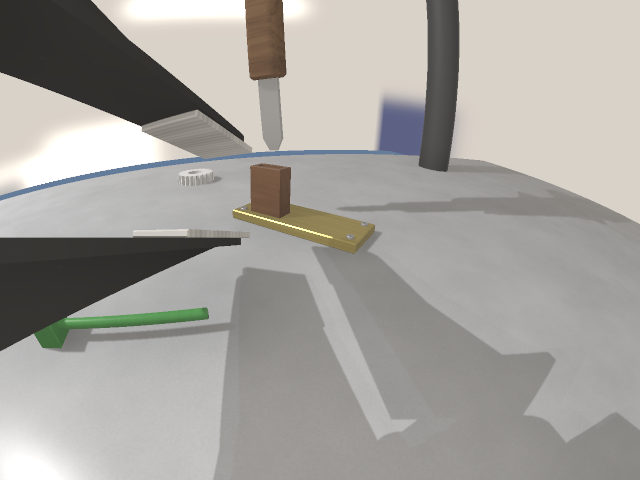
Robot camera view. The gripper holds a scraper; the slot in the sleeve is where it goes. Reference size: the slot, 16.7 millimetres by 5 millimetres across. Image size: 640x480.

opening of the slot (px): (270, 166)
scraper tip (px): (274, 150)
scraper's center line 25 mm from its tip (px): (270, 112)
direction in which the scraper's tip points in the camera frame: [0.04, 0.85, 0.52]
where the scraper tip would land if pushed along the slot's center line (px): (273, 163)
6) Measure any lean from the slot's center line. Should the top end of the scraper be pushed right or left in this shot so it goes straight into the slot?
Right.
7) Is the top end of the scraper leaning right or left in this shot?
Left.
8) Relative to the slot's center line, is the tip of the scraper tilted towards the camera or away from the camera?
away
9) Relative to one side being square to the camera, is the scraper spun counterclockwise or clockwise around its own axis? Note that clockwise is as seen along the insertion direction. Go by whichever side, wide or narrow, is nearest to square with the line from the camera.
clockwise
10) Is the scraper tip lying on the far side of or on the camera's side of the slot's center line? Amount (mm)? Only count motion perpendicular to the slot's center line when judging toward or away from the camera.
Hard to tell from this view: probably between 0.0 mm and 14.0 mm to the far side. A closer look or another angle would help.
